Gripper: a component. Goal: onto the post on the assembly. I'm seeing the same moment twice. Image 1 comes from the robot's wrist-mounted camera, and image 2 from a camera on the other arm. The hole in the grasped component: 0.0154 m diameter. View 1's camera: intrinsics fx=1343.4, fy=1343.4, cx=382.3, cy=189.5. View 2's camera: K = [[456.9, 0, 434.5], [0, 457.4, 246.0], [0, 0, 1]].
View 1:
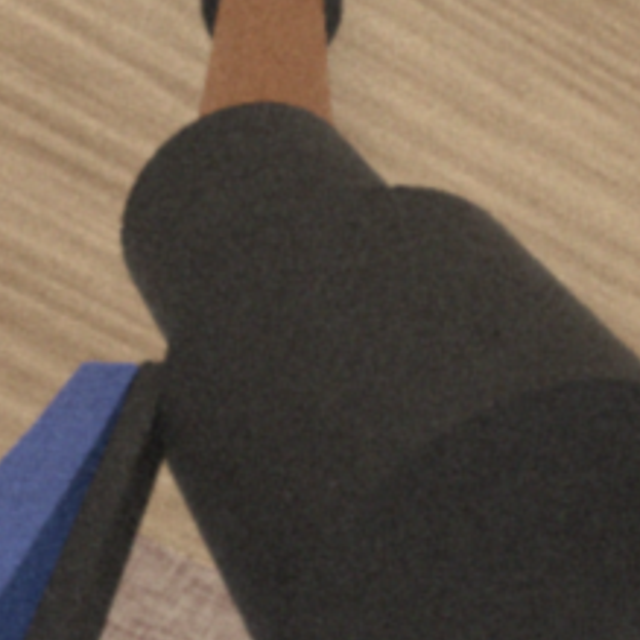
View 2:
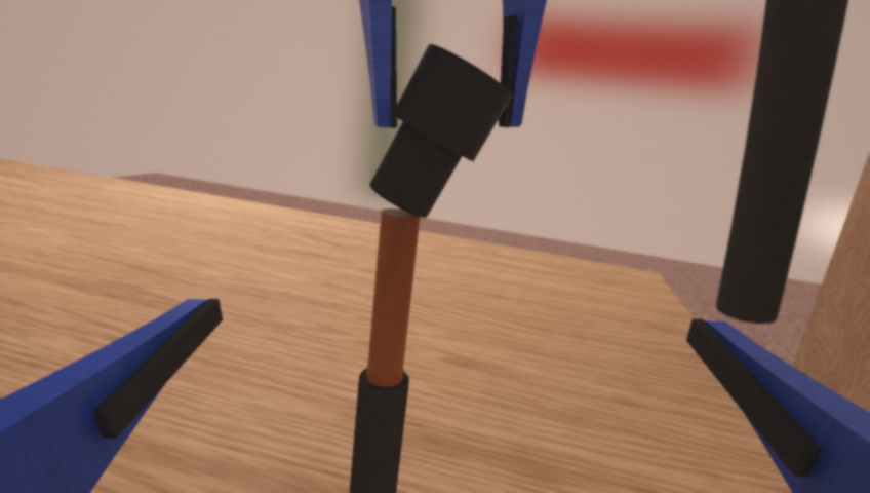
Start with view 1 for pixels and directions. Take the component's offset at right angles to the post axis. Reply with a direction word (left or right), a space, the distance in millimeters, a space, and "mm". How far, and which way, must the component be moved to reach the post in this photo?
right 1.5 mm

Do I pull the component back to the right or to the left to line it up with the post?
right

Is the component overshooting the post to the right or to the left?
left

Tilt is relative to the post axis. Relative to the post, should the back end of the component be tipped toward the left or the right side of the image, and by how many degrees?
Toward the left side, 22 degrees

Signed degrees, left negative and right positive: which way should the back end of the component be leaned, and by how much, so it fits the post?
-22°

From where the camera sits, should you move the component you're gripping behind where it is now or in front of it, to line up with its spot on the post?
In front

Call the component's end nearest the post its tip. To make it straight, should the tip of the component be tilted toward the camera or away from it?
The tip should be tilted 6° away from the camera.

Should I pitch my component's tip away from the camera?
Yes.

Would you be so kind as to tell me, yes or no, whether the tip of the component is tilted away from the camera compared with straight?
No
